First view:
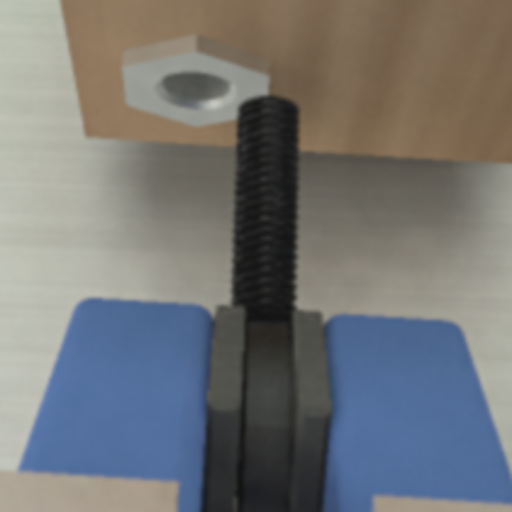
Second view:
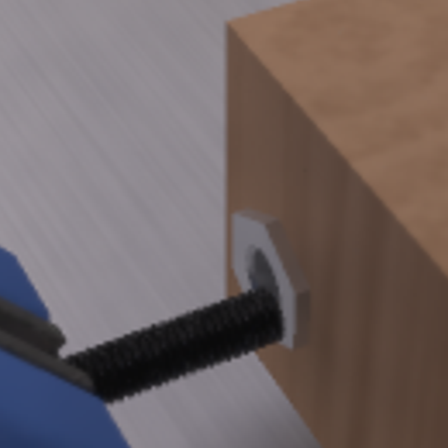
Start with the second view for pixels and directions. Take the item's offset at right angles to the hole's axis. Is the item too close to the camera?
Yes.
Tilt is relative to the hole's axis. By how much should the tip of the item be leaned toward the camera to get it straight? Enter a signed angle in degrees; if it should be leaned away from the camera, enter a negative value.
2°
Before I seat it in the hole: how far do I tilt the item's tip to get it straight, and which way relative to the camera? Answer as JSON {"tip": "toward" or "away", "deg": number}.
{"tip": "toward", "deg": 2}
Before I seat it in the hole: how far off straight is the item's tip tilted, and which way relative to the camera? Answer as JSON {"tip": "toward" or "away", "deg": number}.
{"tip": "away", "deg": 2}
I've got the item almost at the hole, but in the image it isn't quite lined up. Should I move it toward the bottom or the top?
top
